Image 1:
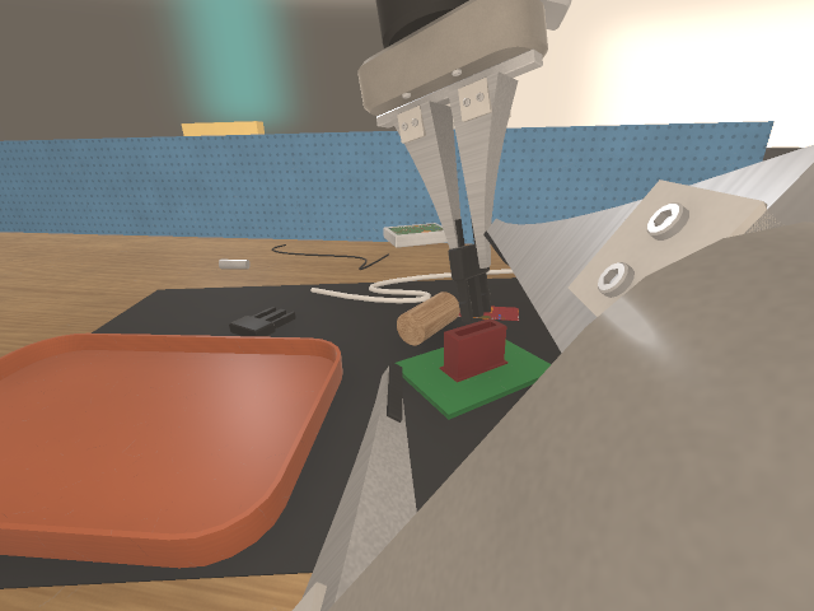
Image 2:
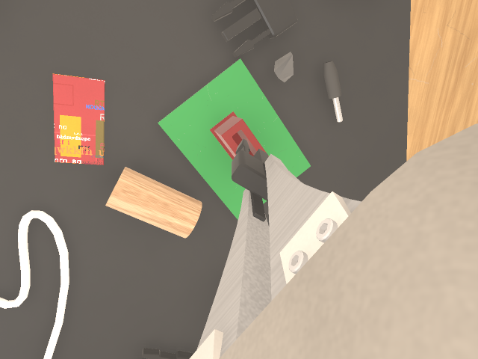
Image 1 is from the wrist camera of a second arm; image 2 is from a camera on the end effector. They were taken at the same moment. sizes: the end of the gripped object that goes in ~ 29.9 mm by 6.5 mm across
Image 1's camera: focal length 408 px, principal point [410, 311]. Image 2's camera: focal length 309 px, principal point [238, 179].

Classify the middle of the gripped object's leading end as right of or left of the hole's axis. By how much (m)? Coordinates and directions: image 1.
0.001 m right
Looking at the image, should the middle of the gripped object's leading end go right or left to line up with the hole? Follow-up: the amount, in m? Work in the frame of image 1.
0.001 m left
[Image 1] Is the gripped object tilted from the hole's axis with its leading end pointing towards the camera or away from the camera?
towards
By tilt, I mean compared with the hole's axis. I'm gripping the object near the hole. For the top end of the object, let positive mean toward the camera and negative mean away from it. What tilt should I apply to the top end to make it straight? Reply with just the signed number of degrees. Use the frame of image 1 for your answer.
11.4
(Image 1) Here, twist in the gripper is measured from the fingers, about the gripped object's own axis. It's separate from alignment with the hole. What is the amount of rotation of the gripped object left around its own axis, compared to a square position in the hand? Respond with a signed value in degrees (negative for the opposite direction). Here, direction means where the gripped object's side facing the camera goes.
0.0
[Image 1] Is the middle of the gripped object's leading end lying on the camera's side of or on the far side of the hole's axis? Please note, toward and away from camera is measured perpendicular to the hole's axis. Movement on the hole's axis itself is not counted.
camera's side
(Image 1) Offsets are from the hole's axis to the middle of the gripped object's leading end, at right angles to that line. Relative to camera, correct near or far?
Far
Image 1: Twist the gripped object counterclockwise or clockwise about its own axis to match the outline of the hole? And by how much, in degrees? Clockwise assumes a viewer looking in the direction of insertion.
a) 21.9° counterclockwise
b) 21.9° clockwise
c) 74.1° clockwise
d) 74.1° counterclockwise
b
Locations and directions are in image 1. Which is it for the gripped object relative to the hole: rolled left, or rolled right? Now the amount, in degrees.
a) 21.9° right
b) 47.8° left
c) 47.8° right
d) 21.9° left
a
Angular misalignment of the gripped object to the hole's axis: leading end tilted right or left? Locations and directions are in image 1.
right
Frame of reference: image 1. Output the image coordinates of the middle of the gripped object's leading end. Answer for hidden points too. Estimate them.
[477, 316]
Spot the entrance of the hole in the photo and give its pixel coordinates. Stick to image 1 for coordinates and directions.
[475, 328]
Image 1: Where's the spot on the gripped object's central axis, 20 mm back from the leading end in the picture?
[473, 285]
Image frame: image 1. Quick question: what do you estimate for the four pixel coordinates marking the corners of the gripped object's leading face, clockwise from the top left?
[461, 322], [483, 311], [491, 311], [471, 322]
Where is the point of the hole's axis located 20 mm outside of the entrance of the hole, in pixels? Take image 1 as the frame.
[477, 299]
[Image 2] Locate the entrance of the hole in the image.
[251, 153]
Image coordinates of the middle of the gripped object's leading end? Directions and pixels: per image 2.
[260, 155]
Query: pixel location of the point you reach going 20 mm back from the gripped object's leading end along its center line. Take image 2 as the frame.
[263, 168]
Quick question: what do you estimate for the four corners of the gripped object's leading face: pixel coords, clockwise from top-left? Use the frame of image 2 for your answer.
[243, 138], [282, 162], [275, 171], [236, 147]
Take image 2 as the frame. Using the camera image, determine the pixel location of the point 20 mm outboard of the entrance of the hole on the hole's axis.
[260, 160]
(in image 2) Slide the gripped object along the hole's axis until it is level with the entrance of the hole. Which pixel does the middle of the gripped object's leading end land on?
[255, 152]
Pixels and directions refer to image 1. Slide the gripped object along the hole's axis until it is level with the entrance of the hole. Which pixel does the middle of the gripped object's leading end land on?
[476, 330]
